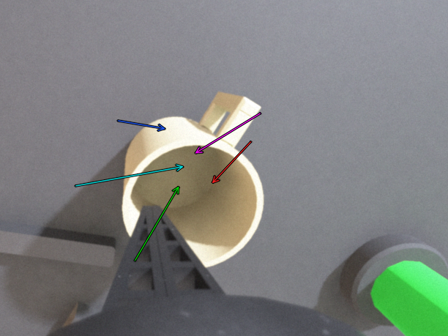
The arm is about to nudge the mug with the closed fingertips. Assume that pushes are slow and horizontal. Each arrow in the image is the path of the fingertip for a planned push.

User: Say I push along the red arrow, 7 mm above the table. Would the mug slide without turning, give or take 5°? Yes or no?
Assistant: No
